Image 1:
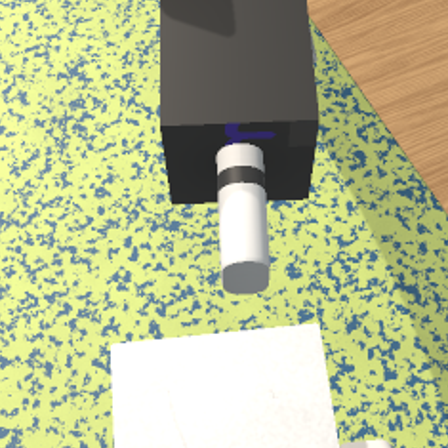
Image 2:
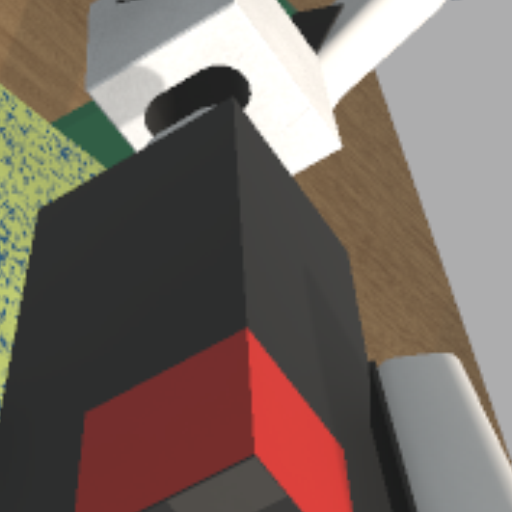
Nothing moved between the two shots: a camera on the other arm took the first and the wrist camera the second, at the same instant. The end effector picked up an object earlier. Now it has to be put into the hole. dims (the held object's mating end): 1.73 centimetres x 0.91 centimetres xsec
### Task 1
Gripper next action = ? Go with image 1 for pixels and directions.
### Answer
Swing the object's rear end 4° to the left, pivoting on its leading end. Shift the object 2.7 mm to the left. Then guide it straight in.
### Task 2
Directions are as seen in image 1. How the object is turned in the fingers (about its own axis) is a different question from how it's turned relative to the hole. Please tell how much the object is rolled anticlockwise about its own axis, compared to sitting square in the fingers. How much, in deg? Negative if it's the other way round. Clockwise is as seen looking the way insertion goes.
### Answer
+29
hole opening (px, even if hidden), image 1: [240, 358]
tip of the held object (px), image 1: [245, 278]
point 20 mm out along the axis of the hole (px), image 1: [228, 254]
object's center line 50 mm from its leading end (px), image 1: [234, 60]
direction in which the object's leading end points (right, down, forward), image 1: [0.02, 0.86, -0.51]
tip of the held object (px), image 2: [193, 142]
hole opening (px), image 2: [197, 105]
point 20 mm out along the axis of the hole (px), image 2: [204, 174]
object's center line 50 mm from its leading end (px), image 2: [193, 350]
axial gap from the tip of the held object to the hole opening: 14.7 mm
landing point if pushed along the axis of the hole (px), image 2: [189, 93]
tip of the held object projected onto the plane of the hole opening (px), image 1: [255, 356]
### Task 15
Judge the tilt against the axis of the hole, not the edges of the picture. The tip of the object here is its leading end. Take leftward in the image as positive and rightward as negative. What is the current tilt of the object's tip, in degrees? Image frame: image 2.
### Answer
-2°
